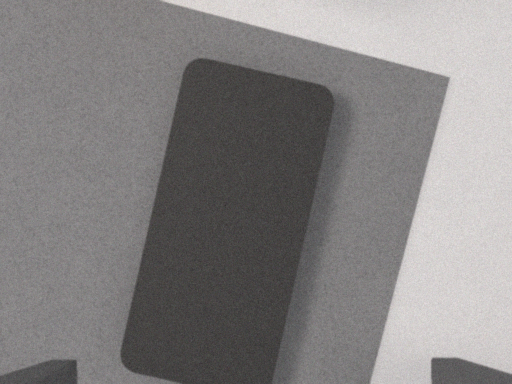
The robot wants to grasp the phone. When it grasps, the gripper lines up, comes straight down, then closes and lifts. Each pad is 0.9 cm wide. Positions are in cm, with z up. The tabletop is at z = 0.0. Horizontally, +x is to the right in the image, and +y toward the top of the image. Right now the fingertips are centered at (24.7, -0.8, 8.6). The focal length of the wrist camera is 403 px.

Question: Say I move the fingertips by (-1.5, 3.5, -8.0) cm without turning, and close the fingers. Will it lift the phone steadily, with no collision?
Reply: Yes.

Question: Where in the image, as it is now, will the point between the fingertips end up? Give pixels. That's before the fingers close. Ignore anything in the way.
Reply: (224, 229)
